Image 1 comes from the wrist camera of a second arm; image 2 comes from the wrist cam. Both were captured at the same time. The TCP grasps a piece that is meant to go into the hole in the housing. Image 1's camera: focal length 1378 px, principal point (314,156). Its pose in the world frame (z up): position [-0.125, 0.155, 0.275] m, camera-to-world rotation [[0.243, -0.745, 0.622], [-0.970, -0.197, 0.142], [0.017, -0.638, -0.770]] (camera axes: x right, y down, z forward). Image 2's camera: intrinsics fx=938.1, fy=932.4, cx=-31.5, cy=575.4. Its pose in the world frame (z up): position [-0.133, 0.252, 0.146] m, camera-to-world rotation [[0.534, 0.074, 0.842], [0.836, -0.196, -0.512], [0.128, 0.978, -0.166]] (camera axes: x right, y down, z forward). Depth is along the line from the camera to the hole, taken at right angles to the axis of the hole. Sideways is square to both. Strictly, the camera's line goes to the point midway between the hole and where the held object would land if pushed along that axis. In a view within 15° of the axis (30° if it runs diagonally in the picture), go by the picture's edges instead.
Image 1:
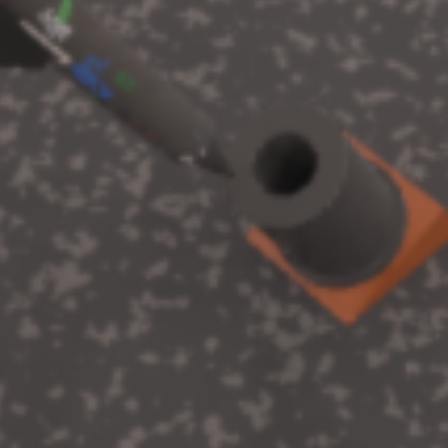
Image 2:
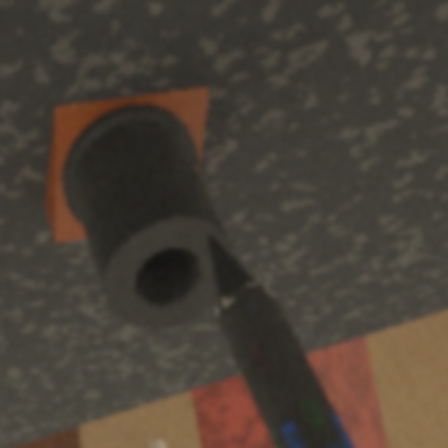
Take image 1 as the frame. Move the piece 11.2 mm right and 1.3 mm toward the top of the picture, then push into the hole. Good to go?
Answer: Yes. It's already straight, so go ahead.
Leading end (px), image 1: (232,175)
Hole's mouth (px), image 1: (284,164)
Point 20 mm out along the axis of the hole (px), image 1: (249,129)
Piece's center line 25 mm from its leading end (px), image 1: (181,132)
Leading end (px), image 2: (210,237)
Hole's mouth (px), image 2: (168,277)
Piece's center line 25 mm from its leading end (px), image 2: (249,315)
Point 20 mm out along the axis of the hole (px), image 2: (192,340)
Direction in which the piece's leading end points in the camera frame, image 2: [-0.12, -0.79, 0.60]
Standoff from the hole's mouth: 0.2 mm
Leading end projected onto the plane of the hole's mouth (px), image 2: (210,236)
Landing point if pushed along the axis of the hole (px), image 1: (232,175)
